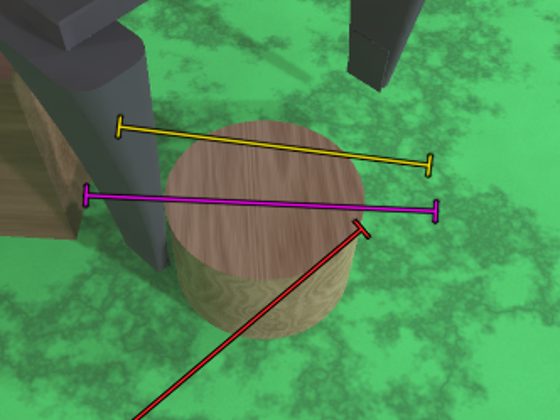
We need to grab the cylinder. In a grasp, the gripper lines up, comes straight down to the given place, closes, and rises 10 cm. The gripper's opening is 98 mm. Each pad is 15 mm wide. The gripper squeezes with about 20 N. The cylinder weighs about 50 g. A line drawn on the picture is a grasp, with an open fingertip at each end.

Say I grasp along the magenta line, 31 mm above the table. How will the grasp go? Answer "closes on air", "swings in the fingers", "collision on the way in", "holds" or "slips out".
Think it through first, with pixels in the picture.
Open fingertips: (86, 195) and (435, 211)
Way in: clear.
The fingers overlap it by 4 mm from their tips.
Width at the pads: 54 mm
Once gripped, the pads press on it head-on.
Weight: about 50 g
Center of mass: (263, 230), 1 mm horizontally from the middle of where it's gripped
The pads can hold that.
Answer: holds
